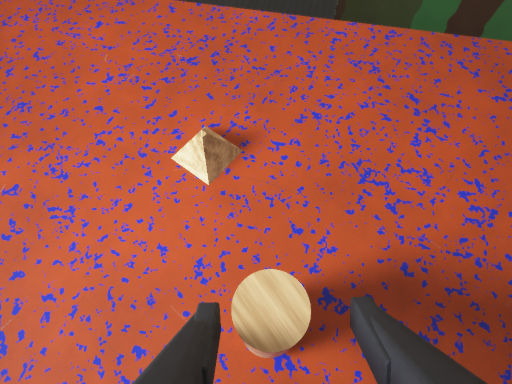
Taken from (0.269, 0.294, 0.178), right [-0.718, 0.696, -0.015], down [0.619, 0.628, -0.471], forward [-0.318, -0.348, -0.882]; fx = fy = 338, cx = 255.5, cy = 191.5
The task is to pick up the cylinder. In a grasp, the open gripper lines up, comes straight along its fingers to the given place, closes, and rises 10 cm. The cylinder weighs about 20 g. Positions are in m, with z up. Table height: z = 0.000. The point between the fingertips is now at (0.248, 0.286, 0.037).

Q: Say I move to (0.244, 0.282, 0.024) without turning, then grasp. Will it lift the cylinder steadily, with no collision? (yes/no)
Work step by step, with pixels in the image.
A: Open fingertips: (222, 307) and (338, 302)
Their height above the table: 0.024 m
Way in: clear.
The fingers overlap it by 0.035 m from their tips.
Width at the pads: 0.027 m
Once gripped, the pads press on it head-on.
Weight: about 20 g
Center of mass: (269, 318)
The pads can hold that.
Answer: yes
